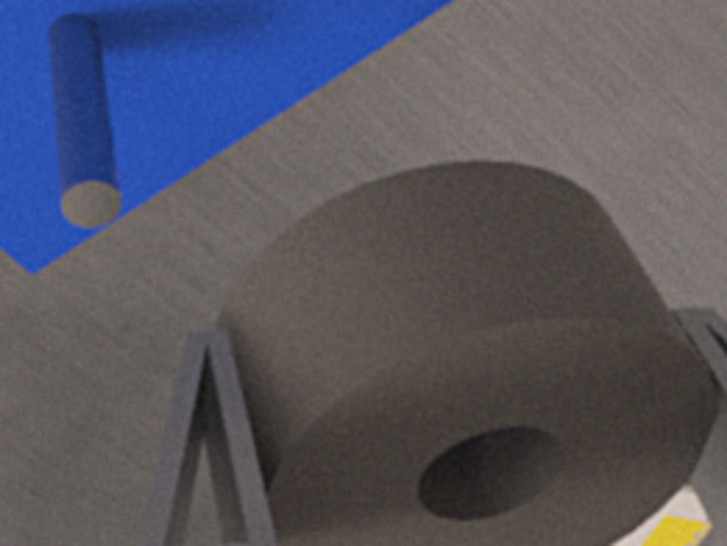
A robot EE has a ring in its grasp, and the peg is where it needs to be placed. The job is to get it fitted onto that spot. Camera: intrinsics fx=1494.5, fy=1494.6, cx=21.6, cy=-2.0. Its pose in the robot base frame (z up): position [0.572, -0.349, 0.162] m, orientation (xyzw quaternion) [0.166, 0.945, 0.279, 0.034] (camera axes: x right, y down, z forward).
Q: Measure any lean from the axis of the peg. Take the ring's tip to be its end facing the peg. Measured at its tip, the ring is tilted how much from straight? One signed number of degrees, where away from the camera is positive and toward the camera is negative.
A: -5.8°
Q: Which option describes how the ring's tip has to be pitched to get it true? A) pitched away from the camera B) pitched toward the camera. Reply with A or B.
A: A
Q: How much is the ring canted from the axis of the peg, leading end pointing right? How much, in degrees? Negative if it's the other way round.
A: -5.3
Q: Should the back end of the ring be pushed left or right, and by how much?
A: Left, 5.3°
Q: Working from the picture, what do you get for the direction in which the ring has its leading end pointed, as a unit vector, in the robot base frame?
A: [0.08, -0.11, -0.99]
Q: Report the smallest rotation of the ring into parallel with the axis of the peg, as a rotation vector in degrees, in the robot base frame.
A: [6, 5, 0]
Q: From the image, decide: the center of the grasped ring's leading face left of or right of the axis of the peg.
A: right
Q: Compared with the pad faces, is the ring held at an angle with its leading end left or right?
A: left
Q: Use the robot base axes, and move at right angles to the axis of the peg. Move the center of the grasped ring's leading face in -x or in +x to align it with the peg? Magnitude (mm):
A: +x, 29.3 mm
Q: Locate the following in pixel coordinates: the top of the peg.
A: (91, 204)
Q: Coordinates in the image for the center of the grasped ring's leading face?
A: (416, 312)
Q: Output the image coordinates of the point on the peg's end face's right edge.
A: (121, 198)
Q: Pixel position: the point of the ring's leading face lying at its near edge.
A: (400, 169)
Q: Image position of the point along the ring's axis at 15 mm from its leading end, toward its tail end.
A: (474, 439)
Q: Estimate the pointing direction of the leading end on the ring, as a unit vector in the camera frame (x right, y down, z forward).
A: [-0.14, -0.59, 0.79]
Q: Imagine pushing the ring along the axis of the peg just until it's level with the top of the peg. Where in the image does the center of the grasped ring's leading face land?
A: (374, 193)
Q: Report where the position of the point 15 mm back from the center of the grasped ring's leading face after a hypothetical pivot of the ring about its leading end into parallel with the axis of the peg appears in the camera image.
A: (458, 432)
